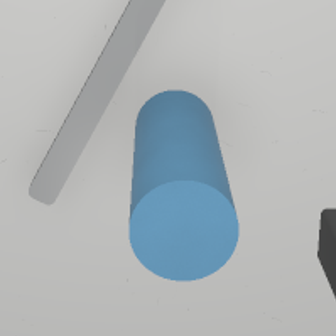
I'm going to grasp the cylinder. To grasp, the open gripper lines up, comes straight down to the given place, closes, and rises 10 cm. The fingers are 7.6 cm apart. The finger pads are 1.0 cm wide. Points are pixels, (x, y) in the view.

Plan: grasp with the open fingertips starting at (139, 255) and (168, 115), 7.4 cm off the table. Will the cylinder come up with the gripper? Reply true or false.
true
